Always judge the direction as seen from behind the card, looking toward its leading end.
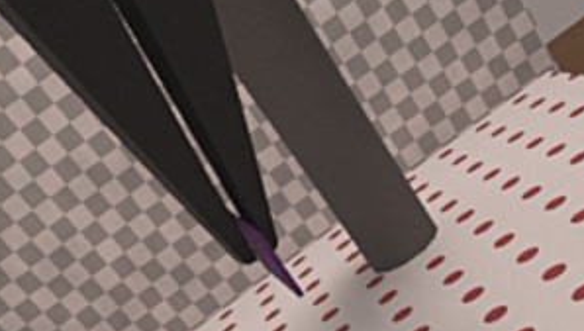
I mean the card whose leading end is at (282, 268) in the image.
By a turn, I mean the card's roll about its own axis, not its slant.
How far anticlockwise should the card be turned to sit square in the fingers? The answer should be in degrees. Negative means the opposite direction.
9
